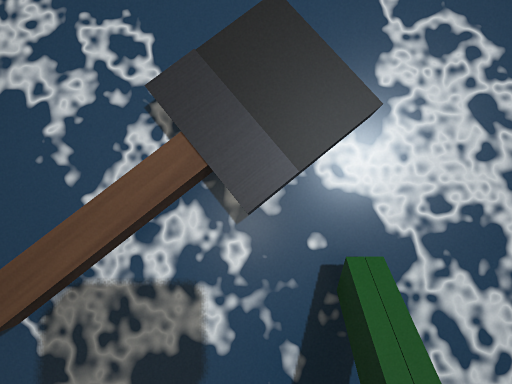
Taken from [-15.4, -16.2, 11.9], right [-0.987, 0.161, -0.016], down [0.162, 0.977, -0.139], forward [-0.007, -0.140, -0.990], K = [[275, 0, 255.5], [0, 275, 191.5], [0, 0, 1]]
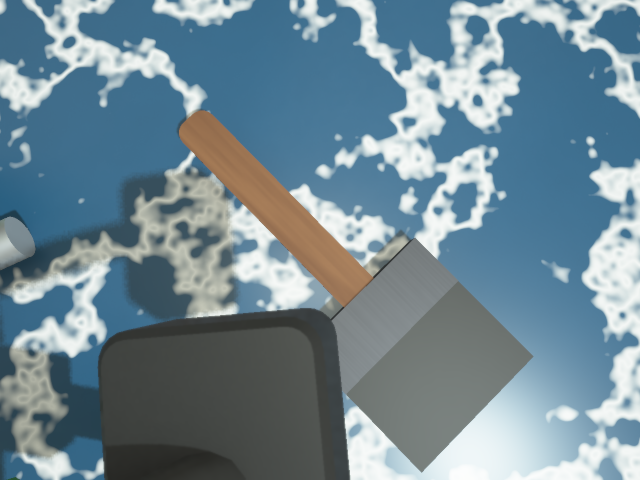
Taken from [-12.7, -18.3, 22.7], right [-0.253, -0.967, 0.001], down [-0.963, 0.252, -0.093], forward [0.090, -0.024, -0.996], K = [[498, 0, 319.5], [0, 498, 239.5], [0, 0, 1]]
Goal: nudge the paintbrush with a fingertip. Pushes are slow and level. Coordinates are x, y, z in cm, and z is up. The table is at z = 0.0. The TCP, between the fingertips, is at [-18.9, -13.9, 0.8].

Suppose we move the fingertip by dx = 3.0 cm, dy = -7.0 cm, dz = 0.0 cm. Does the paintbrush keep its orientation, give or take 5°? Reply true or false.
false

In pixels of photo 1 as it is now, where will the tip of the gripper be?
[254, 116]

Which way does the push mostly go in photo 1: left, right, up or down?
up
